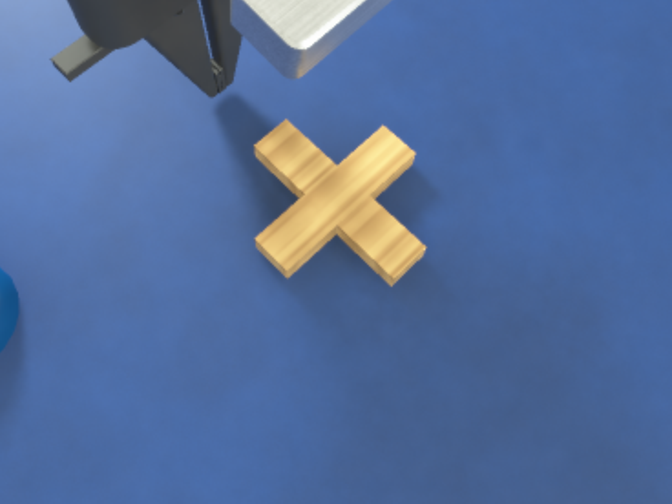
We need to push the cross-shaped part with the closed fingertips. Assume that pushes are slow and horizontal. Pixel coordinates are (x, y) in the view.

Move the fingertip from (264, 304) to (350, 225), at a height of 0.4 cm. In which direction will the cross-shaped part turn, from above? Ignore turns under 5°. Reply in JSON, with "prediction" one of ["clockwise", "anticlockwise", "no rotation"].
{"prediction": "anticlockwise"}
